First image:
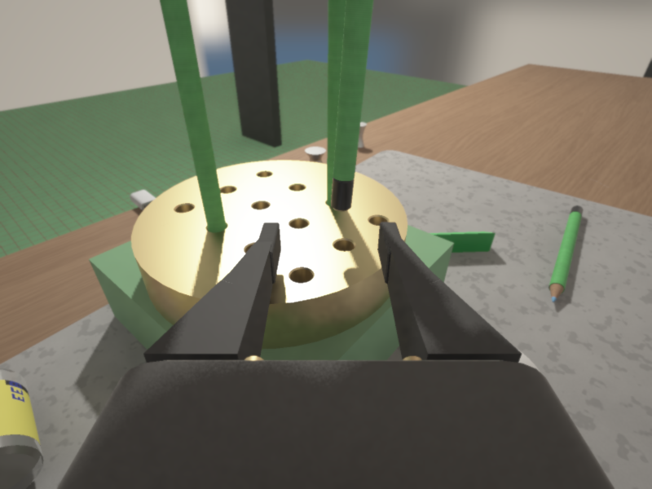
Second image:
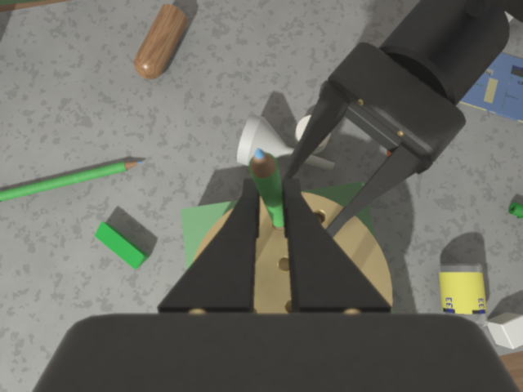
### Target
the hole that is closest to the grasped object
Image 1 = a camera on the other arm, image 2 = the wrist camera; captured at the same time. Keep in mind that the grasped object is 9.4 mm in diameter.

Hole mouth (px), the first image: (343, 244)
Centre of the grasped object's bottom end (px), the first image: (340, 207)
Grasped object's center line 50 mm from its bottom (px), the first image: (351, 89)
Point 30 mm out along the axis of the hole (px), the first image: (346, 187)
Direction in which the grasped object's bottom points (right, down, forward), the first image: [-0.06, 0.85, 0.53]
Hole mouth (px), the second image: (278, 223)
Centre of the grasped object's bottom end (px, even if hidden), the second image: (280, 222)
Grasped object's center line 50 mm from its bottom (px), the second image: (276, 210)
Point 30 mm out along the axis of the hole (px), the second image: (280, 216)
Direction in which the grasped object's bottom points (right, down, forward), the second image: [0.07, 0.20, 0.98]
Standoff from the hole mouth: 19 mm
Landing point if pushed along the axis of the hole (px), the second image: (279, 226)
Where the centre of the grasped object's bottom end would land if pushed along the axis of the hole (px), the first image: (339, 242)

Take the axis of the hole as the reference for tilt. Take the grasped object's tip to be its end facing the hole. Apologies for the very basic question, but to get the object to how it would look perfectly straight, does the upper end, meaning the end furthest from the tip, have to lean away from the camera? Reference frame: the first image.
No

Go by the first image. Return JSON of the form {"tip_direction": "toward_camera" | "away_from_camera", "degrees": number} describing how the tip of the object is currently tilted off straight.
{"tip_direction": "toward_camera", "degrees": 3}

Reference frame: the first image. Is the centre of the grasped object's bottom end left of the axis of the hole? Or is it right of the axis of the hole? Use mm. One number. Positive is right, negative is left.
-2

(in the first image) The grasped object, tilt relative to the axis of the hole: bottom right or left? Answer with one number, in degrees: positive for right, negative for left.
-3

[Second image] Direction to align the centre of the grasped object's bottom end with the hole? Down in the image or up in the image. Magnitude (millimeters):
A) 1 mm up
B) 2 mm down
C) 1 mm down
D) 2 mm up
D

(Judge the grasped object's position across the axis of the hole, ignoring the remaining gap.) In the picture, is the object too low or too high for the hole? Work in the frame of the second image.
It's too low in the picture.
